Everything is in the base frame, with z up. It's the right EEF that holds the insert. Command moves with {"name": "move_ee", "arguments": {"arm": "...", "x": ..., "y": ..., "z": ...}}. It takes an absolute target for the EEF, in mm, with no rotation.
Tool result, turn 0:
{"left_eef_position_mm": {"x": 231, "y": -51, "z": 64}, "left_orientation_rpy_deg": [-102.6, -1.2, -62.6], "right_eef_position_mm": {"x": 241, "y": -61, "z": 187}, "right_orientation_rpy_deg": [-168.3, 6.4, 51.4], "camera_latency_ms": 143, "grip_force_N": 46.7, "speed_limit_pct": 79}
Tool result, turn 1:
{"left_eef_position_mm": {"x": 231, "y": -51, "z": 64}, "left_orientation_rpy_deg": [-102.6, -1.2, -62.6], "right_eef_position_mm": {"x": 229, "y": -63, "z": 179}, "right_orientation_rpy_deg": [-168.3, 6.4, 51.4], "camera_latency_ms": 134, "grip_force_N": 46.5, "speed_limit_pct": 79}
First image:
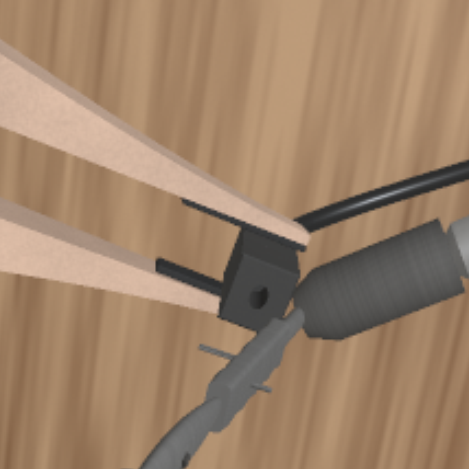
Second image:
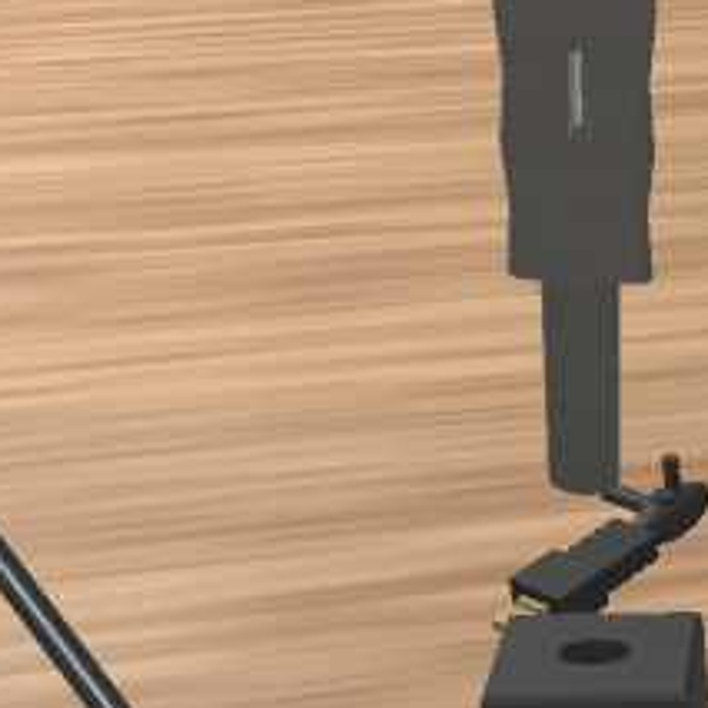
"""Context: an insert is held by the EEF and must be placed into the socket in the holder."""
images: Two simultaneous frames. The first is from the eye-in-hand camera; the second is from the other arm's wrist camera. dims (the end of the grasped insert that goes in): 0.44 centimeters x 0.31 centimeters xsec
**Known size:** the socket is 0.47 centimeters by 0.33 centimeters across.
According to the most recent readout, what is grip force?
46.5 N
